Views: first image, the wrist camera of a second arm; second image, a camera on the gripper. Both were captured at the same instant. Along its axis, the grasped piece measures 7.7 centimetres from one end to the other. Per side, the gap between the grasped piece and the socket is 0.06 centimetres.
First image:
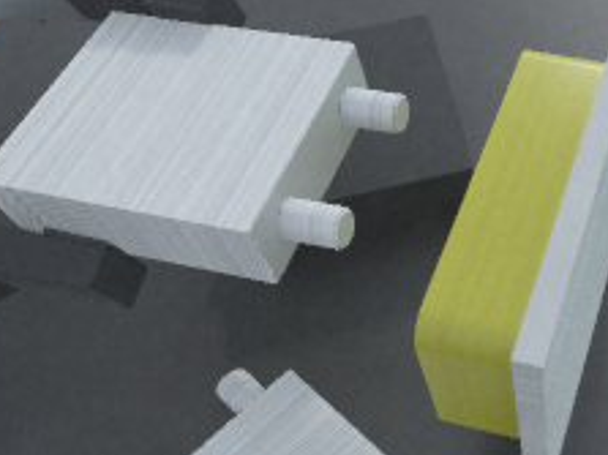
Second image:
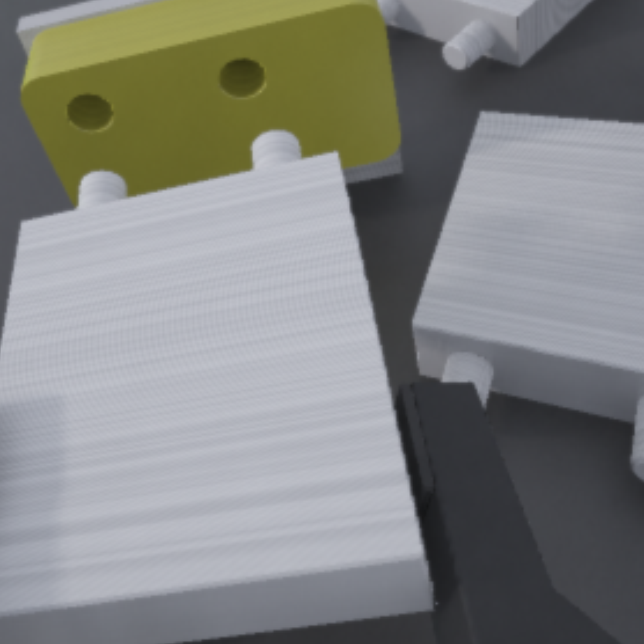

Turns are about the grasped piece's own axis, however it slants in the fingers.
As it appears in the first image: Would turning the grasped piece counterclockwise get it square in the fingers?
yes

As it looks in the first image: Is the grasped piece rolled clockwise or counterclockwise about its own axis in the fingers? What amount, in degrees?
clockwise, 16°
